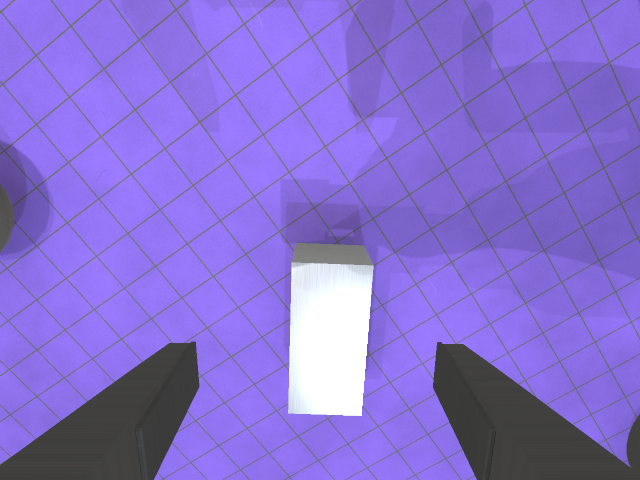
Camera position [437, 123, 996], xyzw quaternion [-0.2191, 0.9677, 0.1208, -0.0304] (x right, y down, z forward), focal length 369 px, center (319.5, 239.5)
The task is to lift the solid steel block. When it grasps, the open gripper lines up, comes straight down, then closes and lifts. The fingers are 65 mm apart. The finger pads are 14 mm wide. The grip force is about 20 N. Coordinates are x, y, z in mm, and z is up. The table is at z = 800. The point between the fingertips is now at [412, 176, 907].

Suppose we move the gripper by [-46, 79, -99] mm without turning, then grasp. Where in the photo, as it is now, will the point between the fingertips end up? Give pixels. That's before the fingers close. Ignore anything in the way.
[330, 404]

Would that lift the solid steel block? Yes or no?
No

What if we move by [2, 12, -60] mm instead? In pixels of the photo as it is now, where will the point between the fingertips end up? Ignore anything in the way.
[300, 306]

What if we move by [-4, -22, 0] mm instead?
[365, 304]
